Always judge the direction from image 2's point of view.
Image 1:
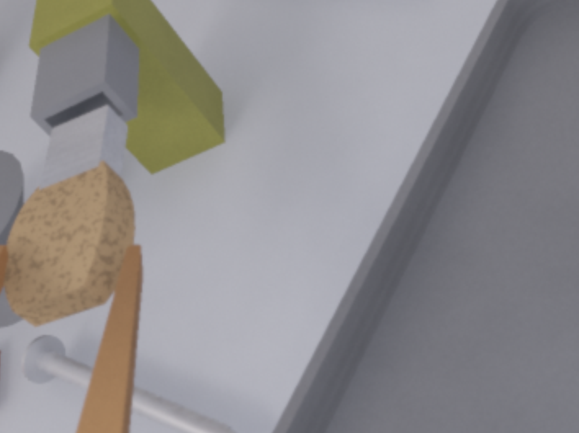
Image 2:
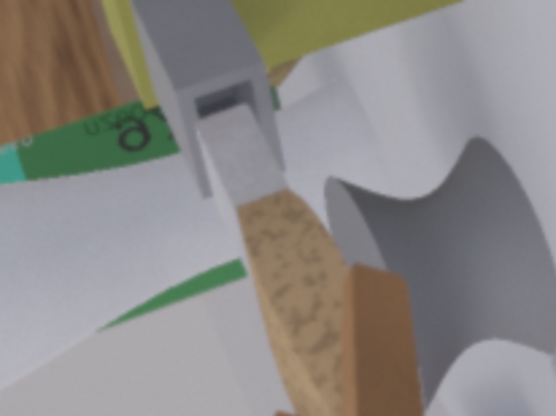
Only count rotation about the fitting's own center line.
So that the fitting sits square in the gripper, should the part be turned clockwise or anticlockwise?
Clockwise
